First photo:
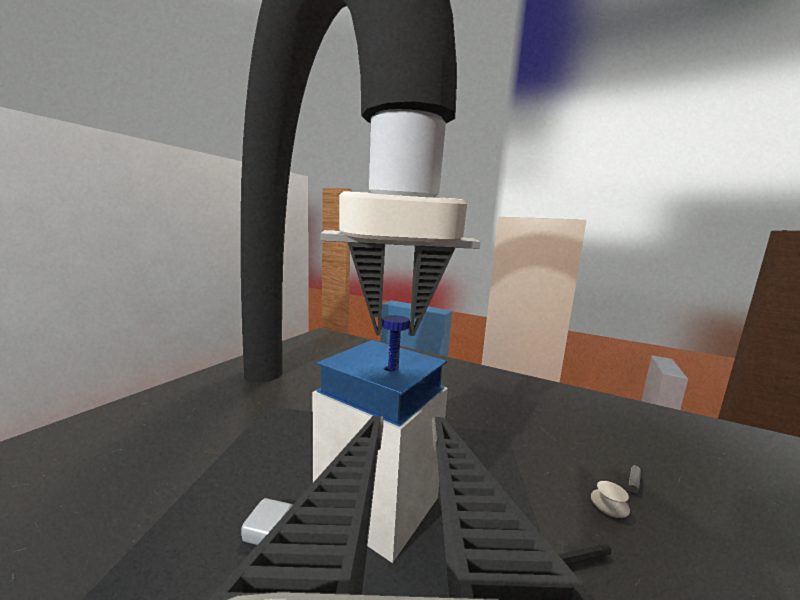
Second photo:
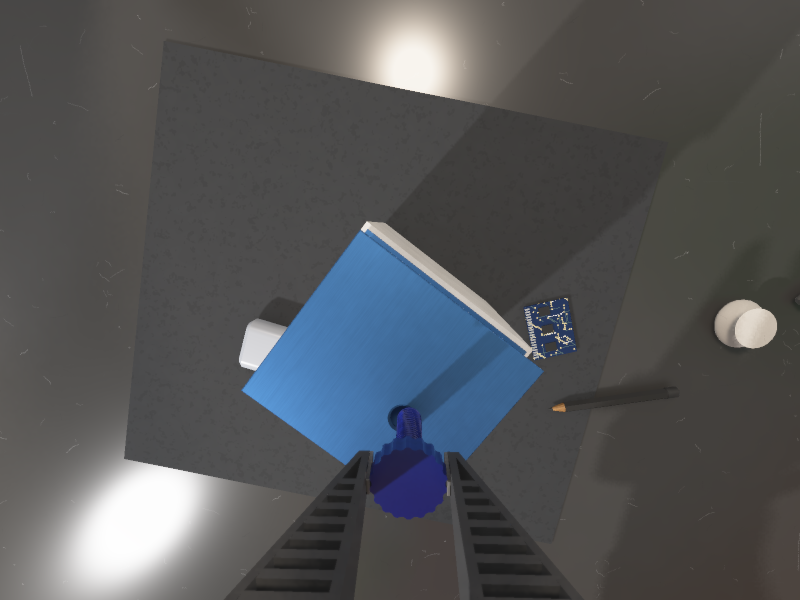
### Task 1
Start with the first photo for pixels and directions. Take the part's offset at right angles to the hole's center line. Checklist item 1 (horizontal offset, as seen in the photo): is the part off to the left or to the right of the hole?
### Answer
Right
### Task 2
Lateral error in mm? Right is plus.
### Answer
2.8 mm
